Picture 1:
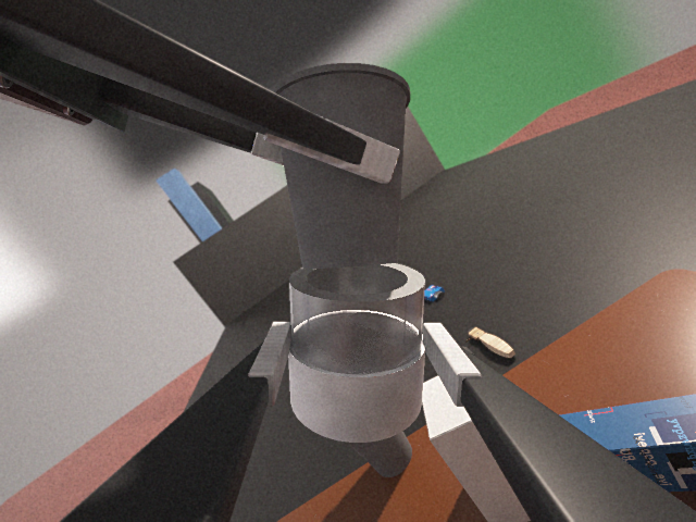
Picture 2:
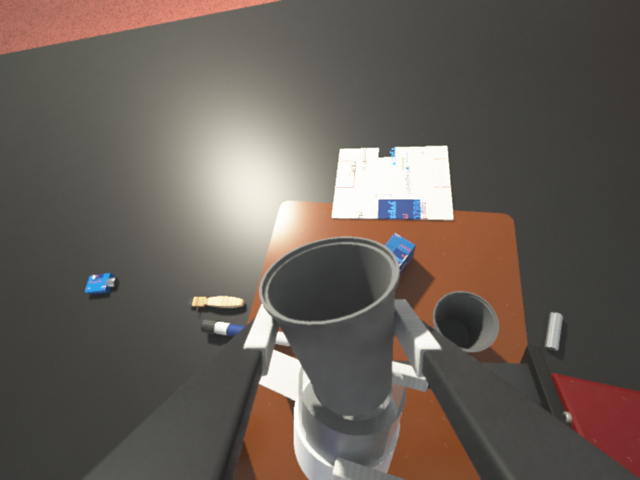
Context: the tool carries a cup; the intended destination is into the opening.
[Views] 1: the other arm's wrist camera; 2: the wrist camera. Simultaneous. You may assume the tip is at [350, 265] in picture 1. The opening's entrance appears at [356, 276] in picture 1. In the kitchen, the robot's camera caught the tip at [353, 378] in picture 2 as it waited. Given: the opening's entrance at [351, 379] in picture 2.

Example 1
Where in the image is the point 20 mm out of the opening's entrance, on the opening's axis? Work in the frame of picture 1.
[357, 221]

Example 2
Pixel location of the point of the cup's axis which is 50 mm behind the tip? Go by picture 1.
[340, 124]

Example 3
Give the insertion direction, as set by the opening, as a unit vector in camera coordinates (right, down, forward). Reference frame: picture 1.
[0.00, 0.97, 0.25]

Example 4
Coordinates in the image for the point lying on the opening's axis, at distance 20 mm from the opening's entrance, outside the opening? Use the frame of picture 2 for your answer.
[356, 349]

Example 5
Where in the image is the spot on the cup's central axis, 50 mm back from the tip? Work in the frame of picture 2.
[331, 289]

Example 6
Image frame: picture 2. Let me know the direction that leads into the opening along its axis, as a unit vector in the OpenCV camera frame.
[-0.04, 0.87, 0.49]

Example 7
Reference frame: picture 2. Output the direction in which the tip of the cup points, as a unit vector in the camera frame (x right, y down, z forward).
[0.21, 0.86, 0.46]

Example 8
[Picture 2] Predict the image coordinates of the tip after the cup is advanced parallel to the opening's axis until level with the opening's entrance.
[352, 384]

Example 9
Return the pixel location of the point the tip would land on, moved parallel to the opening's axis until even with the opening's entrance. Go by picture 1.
[350, 277]

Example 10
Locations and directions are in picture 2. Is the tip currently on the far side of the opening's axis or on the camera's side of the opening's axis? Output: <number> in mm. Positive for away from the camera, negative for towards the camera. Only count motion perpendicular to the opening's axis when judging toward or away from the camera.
-2.4

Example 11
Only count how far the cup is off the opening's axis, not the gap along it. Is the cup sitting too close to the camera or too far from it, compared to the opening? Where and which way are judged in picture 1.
Too close

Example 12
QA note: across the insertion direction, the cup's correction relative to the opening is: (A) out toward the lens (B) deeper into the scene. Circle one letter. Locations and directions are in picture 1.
B
